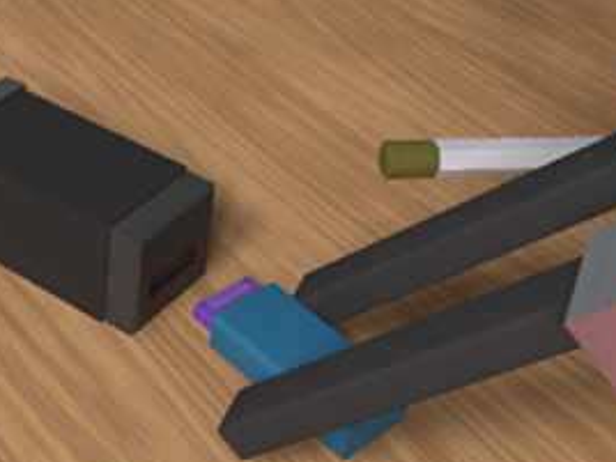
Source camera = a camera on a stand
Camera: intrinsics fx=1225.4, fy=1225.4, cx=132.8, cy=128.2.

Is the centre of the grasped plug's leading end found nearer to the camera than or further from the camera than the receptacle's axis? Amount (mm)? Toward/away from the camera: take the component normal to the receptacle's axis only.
0 mm

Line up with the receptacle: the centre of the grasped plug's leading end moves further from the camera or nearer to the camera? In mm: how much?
0 mm

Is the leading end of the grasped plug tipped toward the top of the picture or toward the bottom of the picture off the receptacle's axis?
Up

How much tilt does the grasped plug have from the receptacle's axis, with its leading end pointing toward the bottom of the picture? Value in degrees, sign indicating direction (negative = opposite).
-10

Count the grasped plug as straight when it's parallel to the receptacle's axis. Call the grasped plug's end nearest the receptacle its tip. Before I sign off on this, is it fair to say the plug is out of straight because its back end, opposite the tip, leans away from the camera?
No

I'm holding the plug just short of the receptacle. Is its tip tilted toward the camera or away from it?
Away from the camera.
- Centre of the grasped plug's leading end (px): (220, 296)
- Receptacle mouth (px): (173, 270)
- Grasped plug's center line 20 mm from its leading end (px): (282, 346)
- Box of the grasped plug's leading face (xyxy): [192, 274, 248, 318]
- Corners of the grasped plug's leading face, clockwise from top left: (193, 304), (248, 274), (246, 287), (192, 318)
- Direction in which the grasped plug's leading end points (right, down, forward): [-0.63, -0.46, 0.63]
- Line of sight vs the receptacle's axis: 65°
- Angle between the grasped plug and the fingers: 52°
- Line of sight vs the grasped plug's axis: 59°

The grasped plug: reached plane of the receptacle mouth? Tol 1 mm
No
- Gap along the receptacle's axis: 13 mm
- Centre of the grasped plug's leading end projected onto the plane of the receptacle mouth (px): (174, 271)
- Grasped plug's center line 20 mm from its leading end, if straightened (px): (295, 335)
